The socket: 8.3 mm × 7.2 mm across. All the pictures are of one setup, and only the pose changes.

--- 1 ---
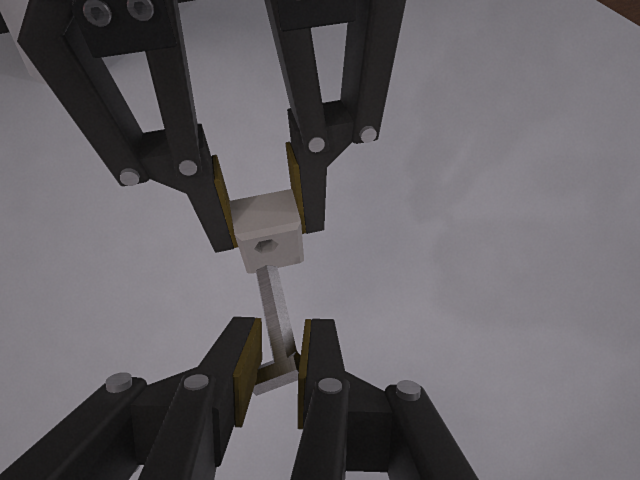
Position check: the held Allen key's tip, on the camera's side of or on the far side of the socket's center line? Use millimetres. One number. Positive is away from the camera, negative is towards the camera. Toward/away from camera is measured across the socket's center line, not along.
-3
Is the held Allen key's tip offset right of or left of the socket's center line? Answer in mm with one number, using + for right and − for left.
-1
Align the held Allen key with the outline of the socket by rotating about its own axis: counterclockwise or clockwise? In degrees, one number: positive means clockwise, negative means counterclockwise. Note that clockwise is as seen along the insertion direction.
23
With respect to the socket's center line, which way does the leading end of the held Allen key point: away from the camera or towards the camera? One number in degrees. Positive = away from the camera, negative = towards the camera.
-3
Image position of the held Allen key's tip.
[266, 270]
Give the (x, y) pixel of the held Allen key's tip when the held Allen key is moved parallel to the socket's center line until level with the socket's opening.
[260, 241]

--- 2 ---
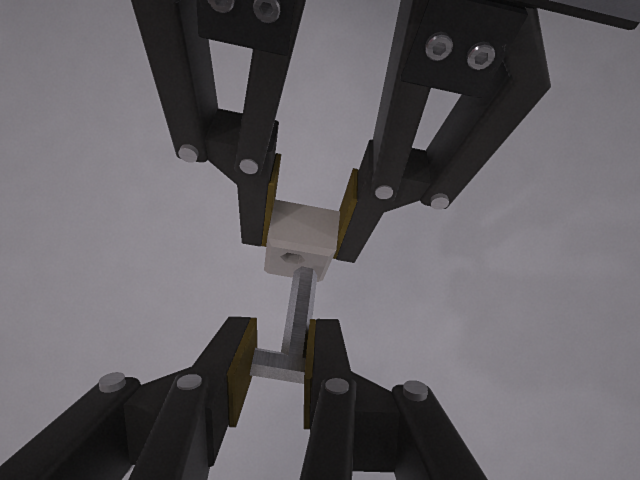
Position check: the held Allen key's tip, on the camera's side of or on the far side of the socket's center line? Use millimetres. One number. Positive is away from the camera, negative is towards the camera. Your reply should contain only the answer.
0
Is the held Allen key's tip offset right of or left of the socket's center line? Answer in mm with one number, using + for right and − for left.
5
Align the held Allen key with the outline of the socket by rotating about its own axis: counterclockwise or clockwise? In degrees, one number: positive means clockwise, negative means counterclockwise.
-1
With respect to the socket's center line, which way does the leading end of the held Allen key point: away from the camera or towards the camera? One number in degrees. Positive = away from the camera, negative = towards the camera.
9
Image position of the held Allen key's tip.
[305, 272]
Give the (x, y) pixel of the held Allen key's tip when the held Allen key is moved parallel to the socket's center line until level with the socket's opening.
[307, 261]

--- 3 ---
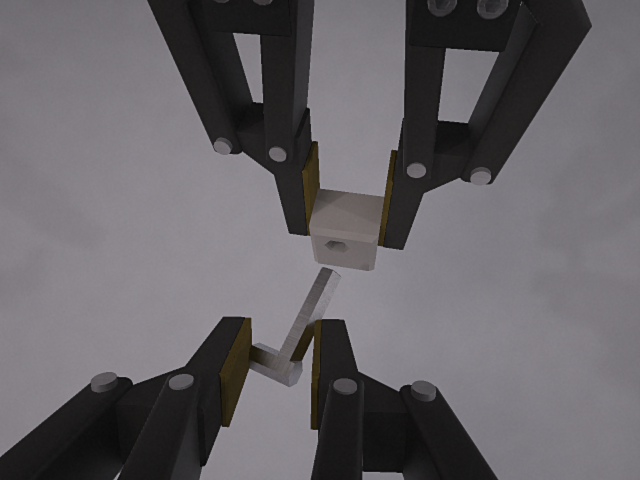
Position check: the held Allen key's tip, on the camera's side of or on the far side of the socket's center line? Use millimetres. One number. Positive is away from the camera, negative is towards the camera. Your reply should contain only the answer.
-1
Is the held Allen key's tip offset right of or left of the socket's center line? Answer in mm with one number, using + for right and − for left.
0
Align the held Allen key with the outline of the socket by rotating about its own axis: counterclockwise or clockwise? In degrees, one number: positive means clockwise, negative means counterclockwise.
14
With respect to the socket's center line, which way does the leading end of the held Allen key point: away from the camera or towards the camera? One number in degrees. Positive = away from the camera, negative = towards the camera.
-2
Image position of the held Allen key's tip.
[330, 272]
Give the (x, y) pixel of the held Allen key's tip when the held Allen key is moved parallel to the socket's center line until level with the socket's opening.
[336, 244]

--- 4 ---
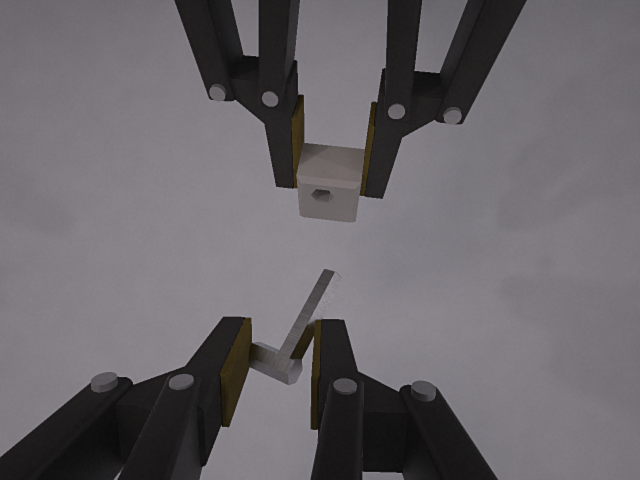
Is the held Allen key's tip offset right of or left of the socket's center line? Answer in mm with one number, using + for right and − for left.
7
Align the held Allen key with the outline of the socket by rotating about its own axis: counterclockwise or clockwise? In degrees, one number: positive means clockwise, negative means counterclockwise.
18
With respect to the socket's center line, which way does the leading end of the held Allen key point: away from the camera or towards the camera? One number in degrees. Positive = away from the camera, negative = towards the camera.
1
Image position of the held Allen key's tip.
[332, 275]
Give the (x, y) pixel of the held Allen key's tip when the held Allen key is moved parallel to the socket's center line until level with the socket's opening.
[343, 198]

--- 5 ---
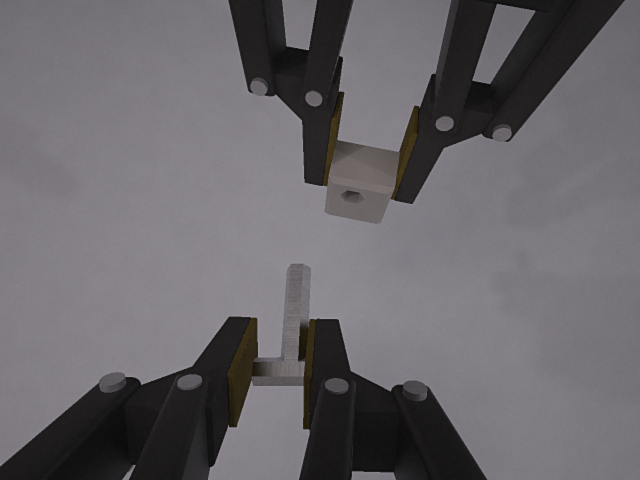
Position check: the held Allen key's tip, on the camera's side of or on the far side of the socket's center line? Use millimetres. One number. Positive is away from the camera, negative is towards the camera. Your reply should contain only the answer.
1
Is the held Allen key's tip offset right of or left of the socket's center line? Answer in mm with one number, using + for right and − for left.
-12
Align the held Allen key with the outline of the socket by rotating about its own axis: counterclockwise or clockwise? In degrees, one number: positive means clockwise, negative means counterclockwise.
12
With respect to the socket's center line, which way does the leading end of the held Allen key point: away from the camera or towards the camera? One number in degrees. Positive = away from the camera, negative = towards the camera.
4
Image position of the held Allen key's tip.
[299, 267]
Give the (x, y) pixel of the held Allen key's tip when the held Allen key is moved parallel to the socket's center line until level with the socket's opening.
[317, 191]

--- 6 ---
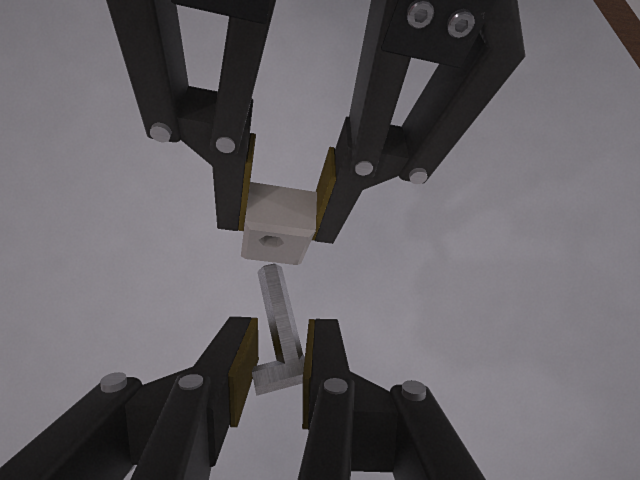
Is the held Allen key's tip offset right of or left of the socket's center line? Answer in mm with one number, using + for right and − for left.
0
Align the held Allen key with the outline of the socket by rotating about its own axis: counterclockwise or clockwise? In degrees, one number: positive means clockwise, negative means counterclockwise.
6
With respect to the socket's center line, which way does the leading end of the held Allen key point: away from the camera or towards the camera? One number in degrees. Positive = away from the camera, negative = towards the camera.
-2
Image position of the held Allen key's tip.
[269, 268]
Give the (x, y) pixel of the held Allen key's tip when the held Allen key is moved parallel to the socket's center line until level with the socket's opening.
[271, 241]

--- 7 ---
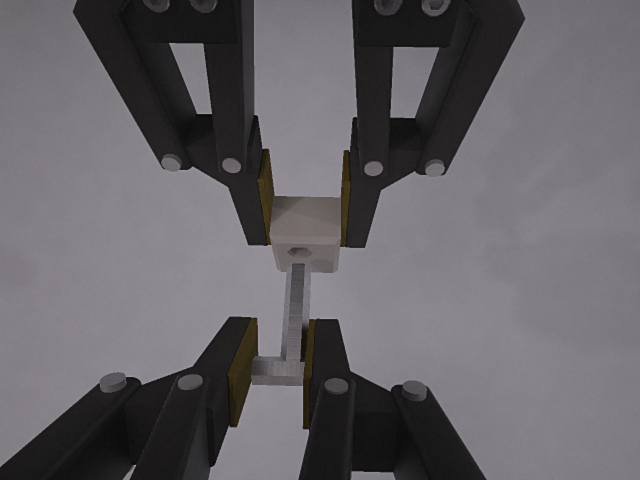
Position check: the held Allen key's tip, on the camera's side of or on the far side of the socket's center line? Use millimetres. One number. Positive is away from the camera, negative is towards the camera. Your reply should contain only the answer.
0
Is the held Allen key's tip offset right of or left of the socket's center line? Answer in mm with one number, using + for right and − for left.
0
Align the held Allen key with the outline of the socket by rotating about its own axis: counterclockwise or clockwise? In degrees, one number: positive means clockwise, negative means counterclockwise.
0
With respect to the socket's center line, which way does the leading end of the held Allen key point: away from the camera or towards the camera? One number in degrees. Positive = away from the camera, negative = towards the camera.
0
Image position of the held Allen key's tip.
[299, 267]
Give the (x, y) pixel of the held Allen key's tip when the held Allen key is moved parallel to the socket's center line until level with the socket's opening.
[299, 252]
